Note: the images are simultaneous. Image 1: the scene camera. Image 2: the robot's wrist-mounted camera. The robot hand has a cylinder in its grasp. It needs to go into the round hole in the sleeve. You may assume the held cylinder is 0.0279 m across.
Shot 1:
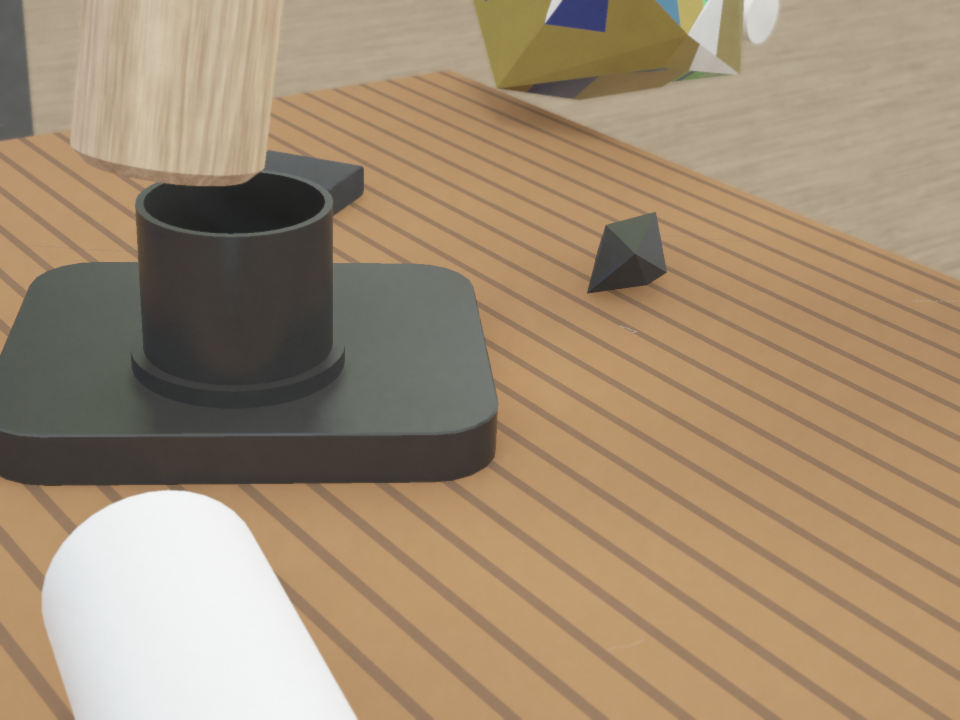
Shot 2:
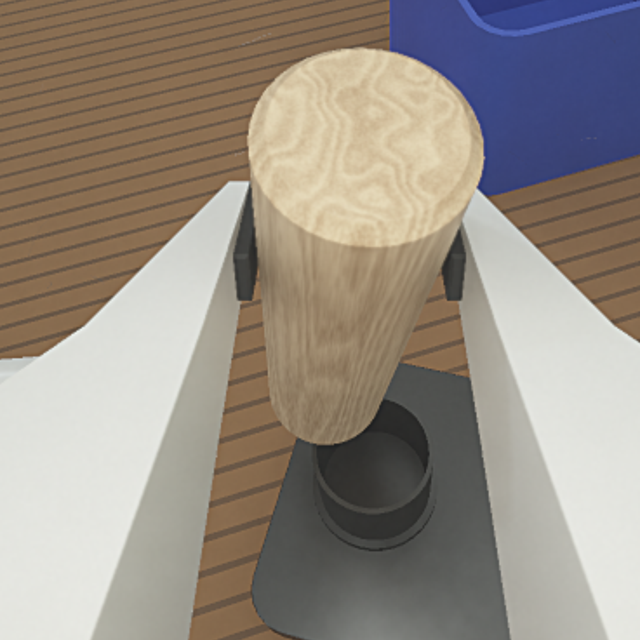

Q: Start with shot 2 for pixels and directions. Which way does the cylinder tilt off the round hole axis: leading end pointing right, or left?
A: Left
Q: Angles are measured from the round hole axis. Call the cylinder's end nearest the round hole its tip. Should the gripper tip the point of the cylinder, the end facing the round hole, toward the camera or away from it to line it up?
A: Toward the camera
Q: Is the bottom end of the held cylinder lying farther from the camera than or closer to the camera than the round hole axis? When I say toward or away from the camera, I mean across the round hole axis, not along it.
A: Farther
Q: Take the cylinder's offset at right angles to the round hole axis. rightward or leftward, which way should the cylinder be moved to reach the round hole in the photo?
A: rightward
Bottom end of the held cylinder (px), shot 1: (167, 167)
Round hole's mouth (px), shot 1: (234, 200)
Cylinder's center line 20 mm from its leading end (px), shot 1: (180, 29)
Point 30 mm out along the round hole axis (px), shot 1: (229, 11)
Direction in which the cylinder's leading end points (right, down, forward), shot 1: [-0.15, 0.95, 0.27]
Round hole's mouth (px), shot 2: (372, 450)
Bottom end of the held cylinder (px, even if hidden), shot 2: (325, 389)
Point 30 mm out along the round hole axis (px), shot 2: (369, 402)
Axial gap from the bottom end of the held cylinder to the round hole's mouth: 10 mm
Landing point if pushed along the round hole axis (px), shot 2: (328, 405)
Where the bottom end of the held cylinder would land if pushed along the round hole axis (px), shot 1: (170, 233)
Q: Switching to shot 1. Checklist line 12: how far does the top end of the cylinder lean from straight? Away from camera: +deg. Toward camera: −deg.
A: 9°
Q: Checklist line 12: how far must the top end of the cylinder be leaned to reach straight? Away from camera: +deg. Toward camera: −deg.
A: -9°
